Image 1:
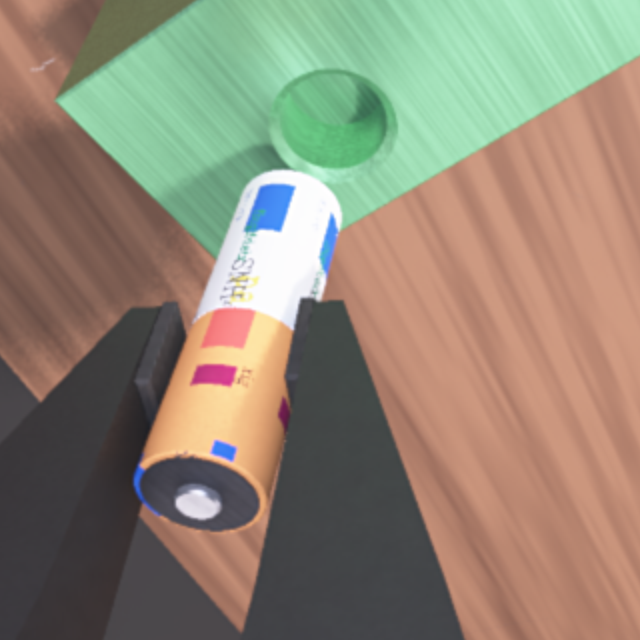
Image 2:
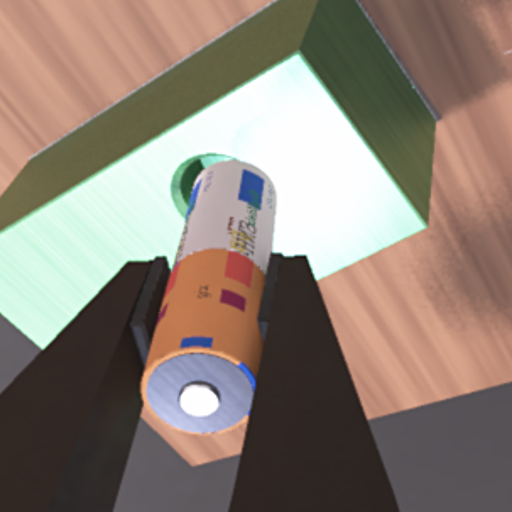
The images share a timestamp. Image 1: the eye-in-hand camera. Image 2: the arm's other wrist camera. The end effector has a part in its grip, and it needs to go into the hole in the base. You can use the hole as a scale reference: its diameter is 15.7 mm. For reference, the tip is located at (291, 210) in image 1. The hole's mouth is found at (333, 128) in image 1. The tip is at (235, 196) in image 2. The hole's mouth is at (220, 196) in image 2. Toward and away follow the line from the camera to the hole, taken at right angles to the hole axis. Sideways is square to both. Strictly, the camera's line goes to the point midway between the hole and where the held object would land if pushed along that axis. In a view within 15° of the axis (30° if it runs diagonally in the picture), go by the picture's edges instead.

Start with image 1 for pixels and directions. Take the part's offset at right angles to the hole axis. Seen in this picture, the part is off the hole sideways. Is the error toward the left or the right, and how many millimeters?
Toward the left, 5 mm

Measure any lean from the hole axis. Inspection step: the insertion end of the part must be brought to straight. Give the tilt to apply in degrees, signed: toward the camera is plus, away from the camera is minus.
-5.2°

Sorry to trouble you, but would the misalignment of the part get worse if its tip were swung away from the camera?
No

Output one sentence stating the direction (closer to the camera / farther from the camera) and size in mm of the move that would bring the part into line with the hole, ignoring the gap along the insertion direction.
Move it 8 mm closer to the camera.

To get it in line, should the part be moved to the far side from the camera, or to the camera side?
To the camera side, 8 mm.

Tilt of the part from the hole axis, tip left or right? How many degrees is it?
Right, 7.2°
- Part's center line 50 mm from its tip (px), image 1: (199, 496)
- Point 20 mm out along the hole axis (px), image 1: (328, 203)
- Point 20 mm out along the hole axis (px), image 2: (192, 262)
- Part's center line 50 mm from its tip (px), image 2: (200, 394)
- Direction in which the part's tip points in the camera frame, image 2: [-0.08, -0.55, 0.83]
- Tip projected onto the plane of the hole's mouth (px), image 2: (248, 164)
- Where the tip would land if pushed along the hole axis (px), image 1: (296, 171)

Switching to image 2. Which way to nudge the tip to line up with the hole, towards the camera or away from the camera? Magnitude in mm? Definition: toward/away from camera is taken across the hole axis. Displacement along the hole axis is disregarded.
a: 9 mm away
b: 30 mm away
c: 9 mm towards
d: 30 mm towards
a

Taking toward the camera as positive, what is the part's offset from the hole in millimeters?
9 mm
